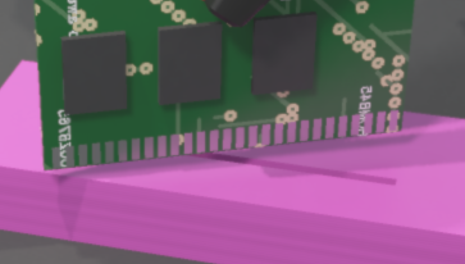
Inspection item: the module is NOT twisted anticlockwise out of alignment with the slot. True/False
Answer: False
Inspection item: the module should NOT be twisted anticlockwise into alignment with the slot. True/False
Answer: True
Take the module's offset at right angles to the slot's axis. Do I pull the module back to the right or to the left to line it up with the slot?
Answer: left
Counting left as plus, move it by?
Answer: 1.3 mm
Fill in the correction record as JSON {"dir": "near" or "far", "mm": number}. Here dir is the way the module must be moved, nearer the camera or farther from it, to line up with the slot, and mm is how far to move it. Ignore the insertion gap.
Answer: {"dir": "far", "mm": 2.5}
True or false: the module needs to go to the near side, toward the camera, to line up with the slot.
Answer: False
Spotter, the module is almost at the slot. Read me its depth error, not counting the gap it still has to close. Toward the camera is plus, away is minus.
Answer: +2.5 mm
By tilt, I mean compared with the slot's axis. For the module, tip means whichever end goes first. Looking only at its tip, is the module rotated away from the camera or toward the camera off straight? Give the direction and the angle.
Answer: Away from the camera, 2.8°
